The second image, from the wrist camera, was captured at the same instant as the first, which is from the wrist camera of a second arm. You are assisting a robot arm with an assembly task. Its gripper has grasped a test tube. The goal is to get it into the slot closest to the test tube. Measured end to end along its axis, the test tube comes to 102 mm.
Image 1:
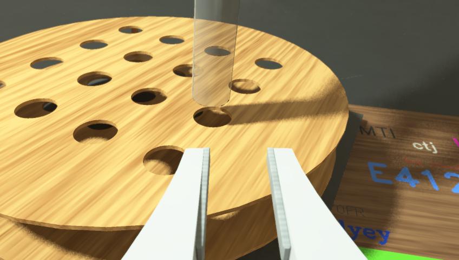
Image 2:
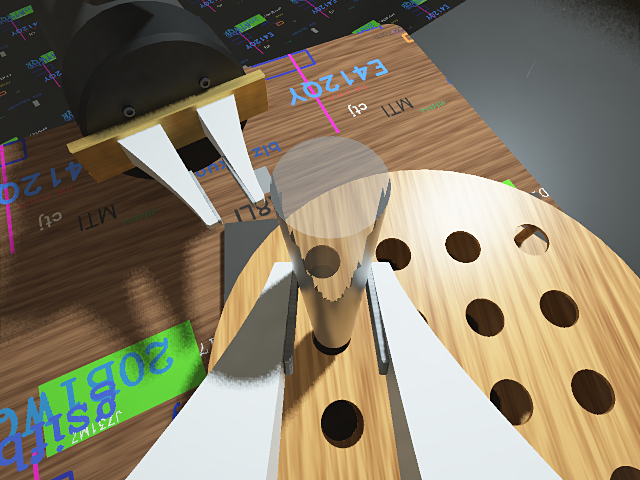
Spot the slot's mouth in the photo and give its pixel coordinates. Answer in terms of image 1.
(212, 116)

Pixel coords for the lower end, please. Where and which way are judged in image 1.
(210, 98)

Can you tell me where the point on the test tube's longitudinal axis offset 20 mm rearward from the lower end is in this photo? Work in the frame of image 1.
(213, 52)

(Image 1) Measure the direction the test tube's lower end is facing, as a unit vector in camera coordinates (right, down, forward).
[-0.09, 0.82, 0.57]

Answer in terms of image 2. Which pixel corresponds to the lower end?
(333, 328)

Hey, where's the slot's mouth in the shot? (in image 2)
(331, 334)

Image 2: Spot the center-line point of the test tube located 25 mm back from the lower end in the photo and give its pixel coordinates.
(332, 314)

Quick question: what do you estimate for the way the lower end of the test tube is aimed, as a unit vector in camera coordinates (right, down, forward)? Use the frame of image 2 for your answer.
[0.04, 0.42, 0.91]

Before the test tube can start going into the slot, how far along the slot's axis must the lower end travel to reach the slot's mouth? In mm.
9.3 mm

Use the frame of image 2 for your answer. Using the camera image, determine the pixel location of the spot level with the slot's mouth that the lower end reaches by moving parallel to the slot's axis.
(332, 332)

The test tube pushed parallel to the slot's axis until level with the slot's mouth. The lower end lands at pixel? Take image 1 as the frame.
(210, 117)

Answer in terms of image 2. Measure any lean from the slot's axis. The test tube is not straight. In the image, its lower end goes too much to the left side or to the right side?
right

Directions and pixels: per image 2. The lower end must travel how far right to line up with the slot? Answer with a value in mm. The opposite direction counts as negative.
-0.4

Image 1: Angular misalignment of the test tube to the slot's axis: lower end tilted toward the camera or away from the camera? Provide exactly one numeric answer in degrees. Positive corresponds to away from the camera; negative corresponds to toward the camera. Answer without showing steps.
1

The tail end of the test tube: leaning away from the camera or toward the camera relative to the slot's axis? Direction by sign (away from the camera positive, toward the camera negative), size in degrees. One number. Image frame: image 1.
-1
